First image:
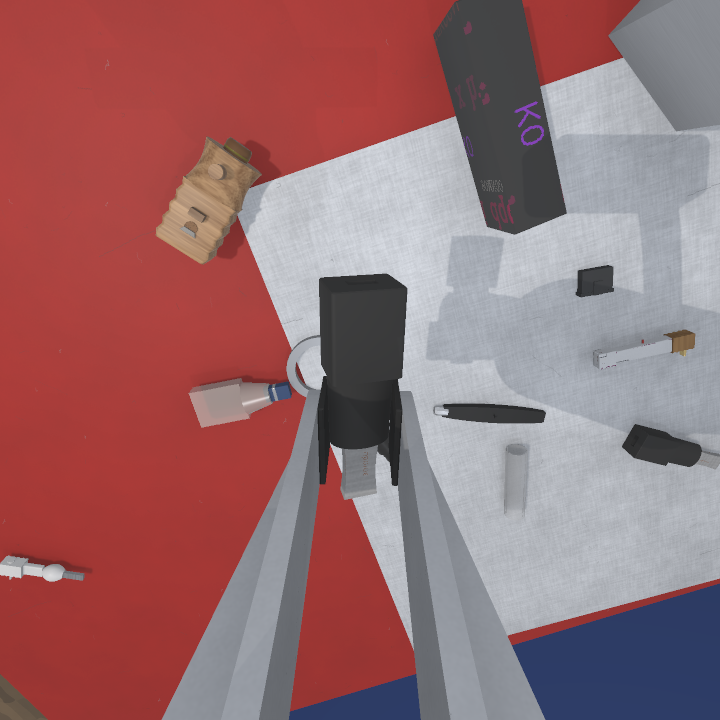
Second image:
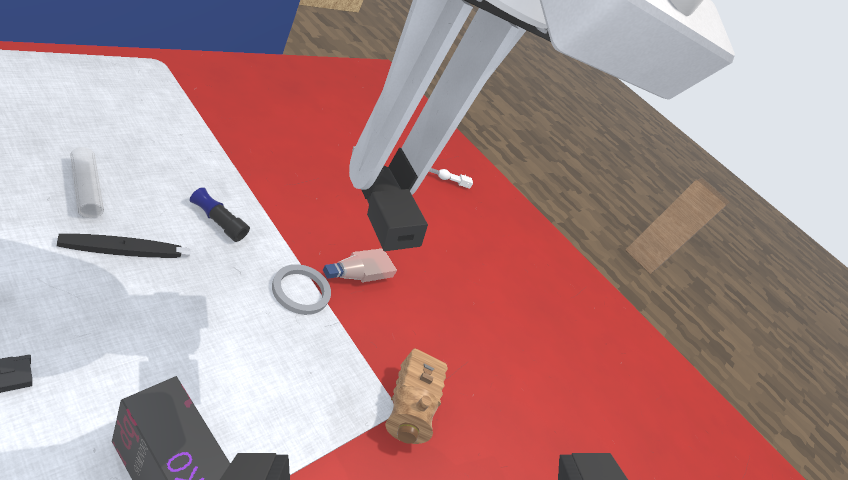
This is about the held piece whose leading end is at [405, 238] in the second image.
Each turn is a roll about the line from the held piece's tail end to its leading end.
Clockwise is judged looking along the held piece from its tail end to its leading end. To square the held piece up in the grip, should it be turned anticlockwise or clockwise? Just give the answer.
anticlockwise
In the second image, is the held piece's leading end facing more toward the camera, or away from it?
toward
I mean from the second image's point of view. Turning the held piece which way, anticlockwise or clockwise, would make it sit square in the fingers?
clockwise
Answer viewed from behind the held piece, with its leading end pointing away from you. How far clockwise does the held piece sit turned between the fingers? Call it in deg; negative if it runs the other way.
+17
